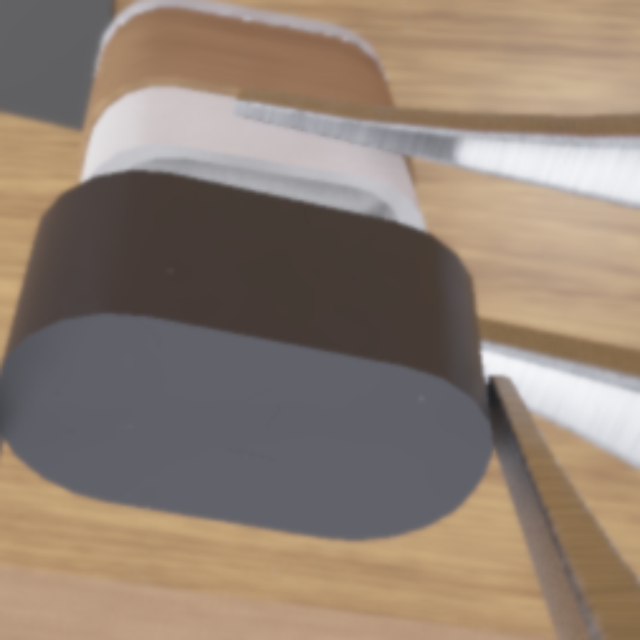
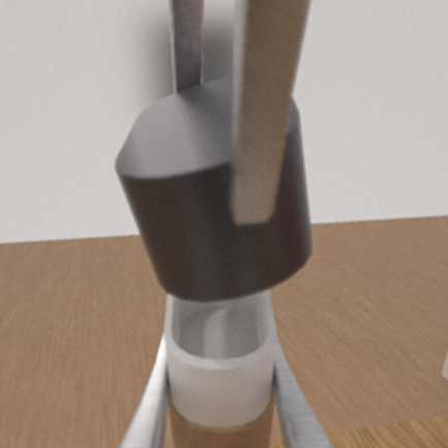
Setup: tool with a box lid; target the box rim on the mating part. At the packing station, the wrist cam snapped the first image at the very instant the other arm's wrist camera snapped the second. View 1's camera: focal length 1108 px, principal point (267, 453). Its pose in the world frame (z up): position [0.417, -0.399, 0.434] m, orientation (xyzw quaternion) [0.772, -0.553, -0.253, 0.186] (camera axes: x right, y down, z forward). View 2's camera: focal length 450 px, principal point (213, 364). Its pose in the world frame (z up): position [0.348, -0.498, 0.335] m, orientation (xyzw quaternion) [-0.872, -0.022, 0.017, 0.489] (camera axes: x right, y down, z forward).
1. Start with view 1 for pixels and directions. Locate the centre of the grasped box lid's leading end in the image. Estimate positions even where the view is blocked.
(255, 295)
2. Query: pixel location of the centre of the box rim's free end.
(252, 248)
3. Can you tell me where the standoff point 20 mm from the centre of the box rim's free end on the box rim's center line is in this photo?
(257, 321)
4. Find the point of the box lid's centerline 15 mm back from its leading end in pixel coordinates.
(249, 380)
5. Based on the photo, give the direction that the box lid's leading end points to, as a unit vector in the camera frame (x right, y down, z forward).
[0.04, -0.77, 0.63]
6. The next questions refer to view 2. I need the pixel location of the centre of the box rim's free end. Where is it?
(218, 299)
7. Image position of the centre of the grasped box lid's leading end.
(232, 228)
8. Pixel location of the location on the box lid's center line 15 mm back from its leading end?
(217, 163)
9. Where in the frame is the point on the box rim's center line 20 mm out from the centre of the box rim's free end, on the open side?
(217, 229)
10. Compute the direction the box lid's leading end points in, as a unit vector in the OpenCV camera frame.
[0.24, 0.71, 0.66]
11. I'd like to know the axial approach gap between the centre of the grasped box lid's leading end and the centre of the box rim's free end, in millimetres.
19.6
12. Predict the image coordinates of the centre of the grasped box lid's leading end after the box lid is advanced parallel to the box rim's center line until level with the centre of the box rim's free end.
(231, 296)
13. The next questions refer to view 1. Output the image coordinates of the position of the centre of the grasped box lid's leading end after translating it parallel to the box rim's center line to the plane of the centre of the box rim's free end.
(250, 225)
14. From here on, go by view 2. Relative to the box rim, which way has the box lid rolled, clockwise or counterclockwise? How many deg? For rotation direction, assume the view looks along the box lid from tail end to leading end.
2° clockwise
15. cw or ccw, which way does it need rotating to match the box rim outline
ccw
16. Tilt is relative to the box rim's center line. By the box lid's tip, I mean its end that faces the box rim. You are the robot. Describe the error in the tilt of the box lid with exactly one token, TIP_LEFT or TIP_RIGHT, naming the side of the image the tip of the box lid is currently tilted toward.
TIP_RIGHT
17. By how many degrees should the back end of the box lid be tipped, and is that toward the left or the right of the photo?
13°, toward the right.
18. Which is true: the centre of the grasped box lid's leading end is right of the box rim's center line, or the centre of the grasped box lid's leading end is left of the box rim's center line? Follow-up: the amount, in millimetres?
3.5 mm right
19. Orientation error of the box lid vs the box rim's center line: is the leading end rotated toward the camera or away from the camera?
Toward
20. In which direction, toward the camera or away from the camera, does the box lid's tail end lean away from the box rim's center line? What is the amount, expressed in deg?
2° away
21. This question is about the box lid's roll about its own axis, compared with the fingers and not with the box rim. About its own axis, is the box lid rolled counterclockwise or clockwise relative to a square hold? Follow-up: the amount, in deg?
13° clockwise
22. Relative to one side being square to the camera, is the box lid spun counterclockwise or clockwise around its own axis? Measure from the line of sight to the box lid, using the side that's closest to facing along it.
Clockwise
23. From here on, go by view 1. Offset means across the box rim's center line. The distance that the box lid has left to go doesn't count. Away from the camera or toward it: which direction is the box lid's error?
Toward the camera.
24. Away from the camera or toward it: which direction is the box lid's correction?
Away from the camera.
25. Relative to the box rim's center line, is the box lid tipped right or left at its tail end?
Left
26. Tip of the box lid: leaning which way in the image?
Right
